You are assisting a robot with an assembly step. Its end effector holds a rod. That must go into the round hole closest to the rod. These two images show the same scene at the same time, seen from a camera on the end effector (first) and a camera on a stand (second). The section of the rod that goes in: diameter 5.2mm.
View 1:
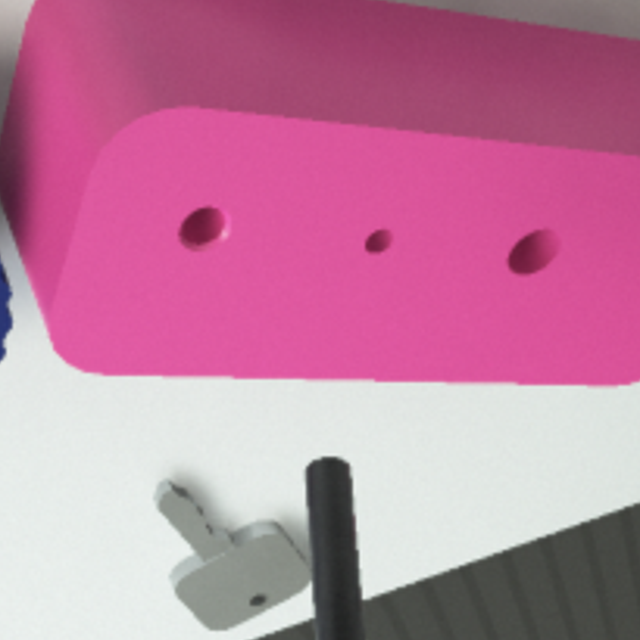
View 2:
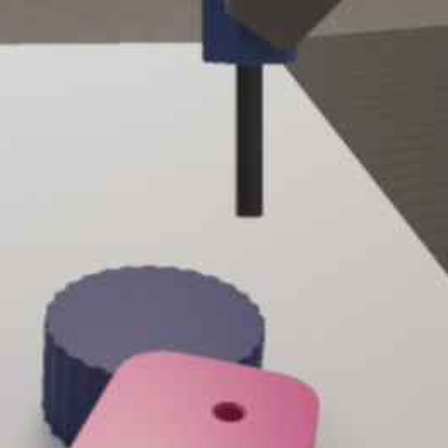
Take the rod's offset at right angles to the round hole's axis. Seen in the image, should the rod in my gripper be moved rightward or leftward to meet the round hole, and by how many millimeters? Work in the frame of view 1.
Leftward, 0.7 mm
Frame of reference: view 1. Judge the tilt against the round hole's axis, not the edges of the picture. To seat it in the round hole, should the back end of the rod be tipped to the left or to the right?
right
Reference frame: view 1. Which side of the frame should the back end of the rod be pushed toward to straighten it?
Right
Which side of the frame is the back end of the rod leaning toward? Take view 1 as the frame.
Left
